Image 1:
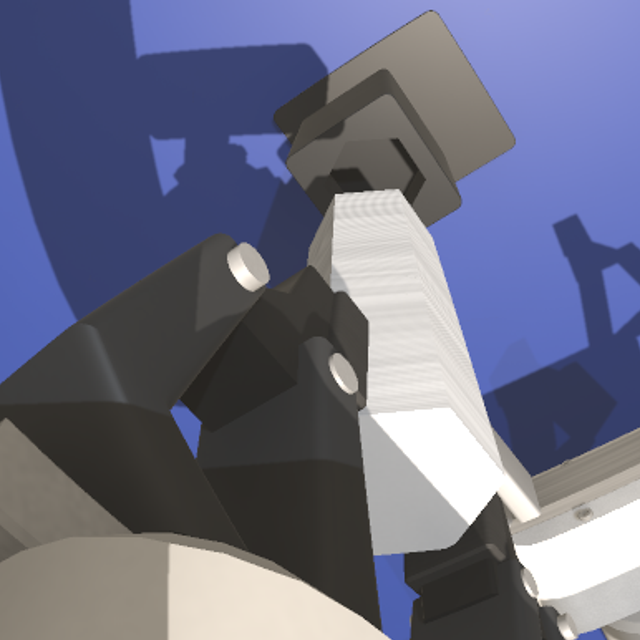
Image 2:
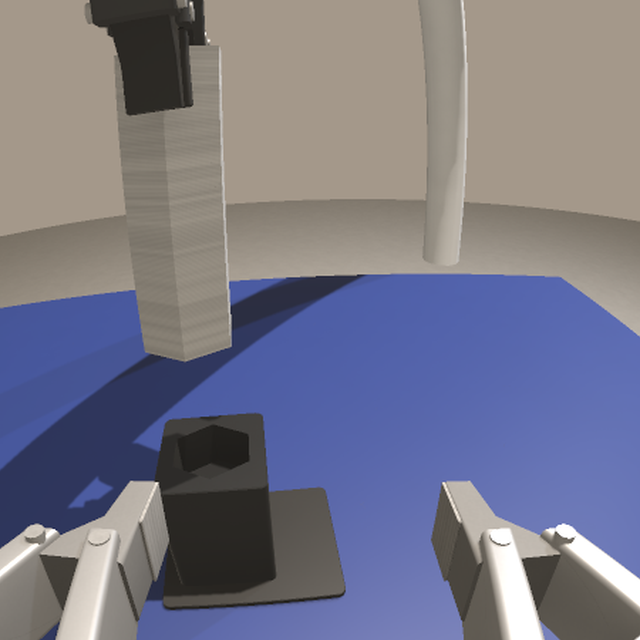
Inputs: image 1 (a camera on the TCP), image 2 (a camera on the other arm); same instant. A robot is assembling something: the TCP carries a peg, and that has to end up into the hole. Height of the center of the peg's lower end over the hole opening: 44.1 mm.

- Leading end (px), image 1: (370, 242)
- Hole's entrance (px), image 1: (374, 182)
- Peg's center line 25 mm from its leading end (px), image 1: (375, 289)
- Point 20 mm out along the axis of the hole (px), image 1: (375, 205)
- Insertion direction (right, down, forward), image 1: [-0.06, -0.47, 0.88]
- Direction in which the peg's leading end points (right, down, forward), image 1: [-0.09, -0.47, 0.88]
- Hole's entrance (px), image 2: (211, 449)
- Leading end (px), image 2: (189, 338)
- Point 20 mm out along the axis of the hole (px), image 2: (204, 402)
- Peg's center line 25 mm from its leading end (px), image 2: (181, 260)
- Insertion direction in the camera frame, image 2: [0.02, 0.82, 0.57]
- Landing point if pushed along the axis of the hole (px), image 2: (207, 450)
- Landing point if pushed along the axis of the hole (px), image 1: (370, 185)
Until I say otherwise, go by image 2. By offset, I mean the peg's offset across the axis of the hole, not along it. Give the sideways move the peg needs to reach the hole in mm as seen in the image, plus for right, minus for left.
+1.6 mm
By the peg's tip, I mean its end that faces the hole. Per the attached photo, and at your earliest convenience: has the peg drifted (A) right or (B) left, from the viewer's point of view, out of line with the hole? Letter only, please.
B
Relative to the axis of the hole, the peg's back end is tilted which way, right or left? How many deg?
2° right
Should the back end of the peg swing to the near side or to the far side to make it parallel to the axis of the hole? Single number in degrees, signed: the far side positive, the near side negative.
1
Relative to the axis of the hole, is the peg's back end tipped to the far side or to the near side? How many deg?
1° to the near side
